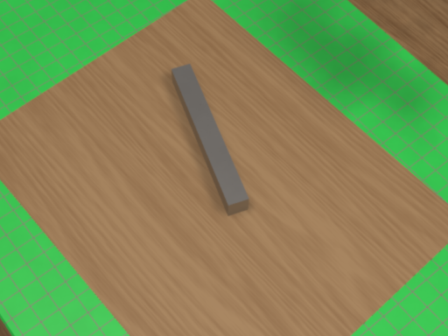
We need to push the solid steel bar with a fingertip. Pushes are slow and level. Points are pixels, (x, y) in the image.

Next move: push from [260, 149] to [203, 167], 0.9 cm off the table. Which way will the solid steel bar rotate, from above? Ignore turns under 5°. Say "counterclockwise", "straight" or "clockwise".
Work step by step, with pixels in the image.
In the image, it goes mostly left.
The center of mass is at [208, 136].
The push's line passes below the center of mass.
Pushing left, below the center of mass, turns it clockwise.
Answer: clockwise
